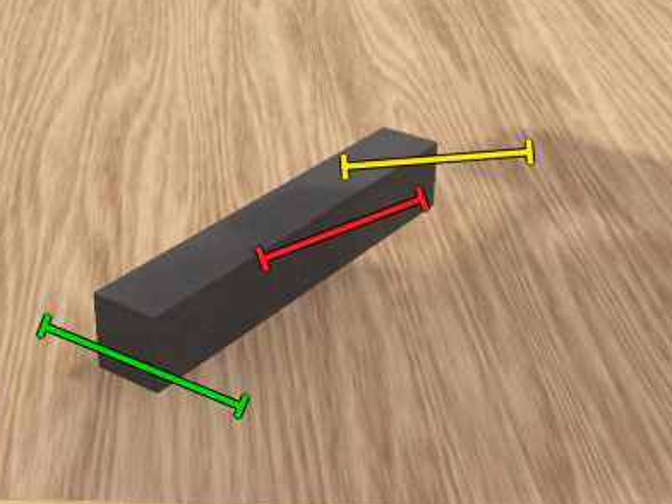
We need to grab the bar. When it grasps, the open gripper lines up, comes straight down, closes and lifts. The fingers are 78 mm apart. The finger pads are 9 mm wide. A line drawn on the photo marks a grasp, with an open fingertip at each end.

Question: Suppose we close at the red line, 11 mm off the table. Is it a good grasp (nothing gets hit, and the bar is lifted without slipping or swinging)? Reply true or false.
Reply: false
